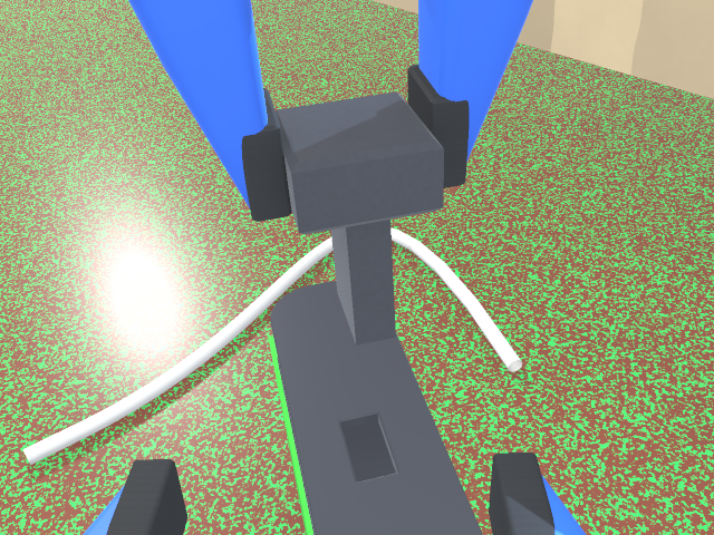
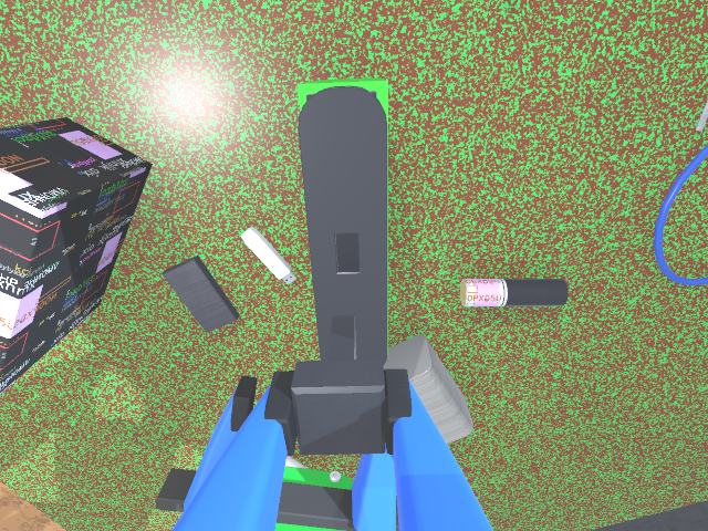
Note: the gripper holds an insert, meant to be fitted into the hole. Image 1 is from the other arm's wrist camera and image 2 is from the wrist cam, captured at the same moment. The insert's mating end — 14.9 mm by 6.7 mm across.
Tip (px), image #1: [365, 314]
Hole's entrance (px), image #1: [367, 444]
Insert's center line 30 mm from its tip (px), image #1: [353, 155]
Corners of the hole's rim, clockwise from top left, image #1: [339, 420], [377, 412], [397, 471], [357, 480]
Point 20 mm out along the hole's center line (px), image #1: [362, 379]
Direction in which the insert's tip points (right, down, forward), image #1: [0.07, 0.82, 0.57]
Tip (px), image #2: [344, 336]
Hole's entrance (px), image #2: [347, 253]
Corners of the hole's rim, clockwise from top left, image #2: [335, 234], [357, 233], [359, 272], [337, 273]
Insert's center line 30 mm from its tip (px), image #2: [340, 408]
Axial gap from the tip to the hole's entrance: 44 mm
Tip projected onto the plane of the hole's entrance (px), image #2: [348, 272]
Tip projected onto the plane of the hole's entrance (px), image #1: [377, 474]
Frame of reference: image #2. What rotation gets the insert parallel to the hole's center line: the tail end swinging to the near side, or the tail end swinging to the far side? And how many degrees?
Far side, 1°
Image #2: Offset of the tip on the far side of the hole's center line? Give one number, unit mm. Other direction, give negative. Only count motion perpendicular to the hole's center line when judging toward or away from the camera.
8
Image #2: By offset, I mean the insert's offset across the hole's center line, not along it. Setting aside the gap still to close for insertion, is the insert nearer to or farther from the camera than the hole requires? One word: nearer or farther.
farther
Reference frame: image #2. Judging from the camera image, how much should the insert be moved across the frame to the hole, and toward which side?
1 mm toward the left
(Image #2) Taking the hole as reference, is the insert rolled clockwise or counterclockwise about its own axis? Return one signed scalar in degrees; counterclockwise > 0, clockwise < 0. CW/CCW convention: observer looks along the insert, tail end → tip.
0
